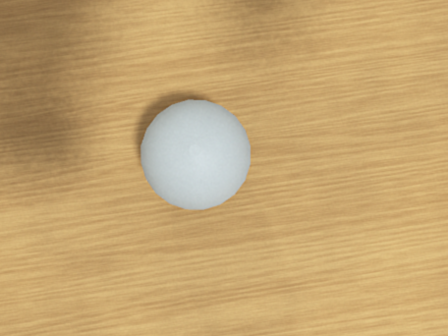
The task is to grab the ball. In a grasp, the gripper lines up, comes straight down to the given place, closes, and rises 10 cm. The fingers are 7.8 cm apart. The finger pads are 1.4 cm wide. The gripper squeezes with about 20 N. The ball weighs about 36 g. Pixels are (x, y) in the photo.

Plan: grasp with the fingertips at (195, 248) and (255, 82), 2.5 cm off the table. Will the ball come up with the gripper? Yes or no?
Yes
